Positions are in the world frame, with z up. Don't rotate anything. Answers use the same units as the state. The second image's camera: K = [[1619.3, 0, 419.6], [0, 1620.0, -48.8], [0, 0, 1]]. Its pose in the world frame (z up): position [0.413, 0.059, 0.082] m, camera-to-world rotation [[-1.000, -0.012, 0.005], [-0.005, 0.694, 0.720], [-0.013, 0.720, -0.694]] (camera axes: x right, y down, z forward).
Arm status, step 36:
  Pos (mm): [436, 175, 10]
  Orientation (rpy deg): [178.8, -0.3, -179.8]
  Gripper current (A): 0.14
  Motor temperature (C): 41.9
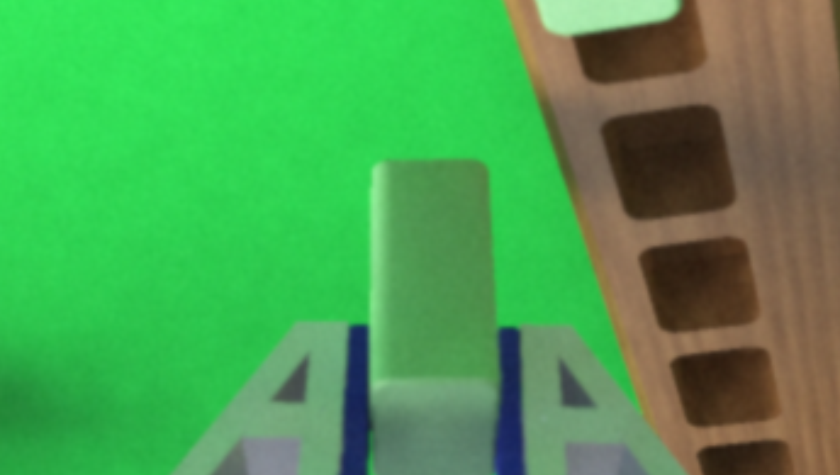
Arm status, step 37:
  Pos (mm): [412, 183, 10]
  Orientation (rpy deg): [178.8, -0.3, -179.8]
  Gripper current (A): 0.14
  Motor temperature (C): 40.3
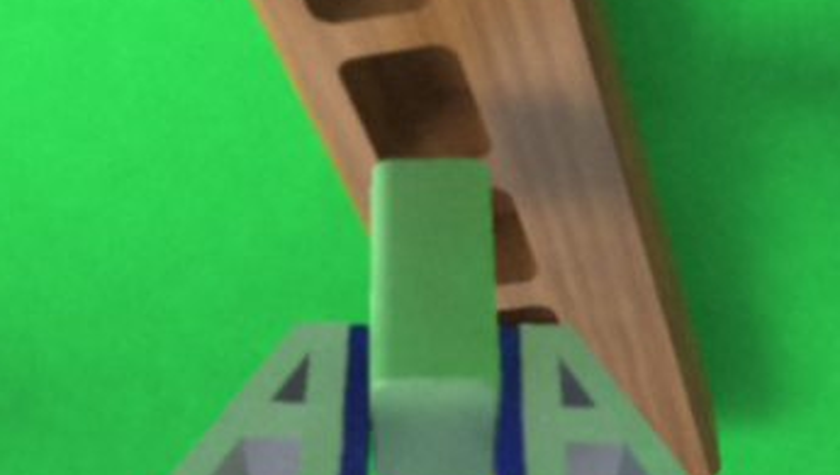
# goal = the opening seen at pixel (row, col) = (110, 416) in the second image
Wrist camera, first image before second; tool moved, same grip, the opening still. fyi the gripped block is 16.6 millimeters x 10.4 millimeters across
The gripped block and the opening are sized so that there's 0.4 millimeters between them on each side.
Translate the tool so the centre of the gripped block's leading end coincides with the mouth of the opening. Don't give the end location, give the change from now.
[1, -5, -8]
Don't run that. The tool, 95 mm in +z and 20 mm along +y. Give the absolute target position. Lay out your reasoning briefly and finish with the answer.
Now at [412, 183, 10]
Move by [0, 20, 95]
x: 412 + 0 = 412
y: 183 + 20 = 203
z: 10 + 95 = 105
Answer: [412, 203, 105]
